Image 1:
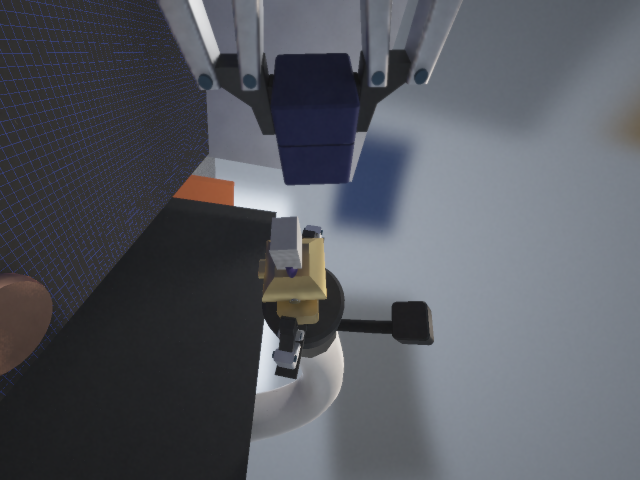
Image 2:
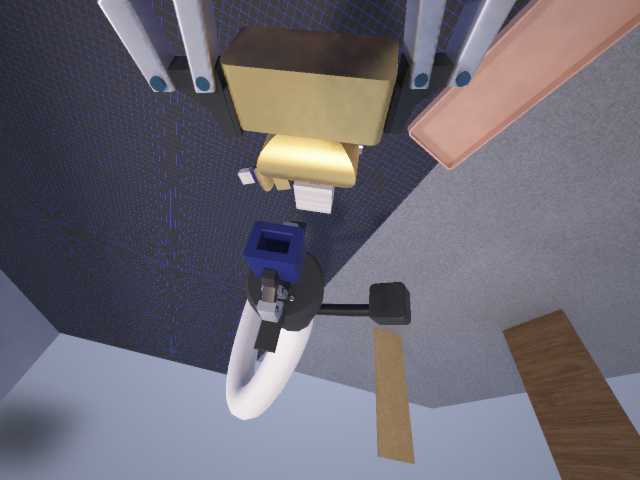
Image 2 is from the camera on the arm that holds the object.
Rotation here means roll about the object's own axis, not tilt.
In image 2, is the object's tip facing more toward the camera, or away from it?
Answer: away

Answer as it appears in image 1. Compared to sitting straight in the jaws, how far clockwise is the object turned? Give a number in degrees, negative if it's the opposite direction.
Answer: -12.5
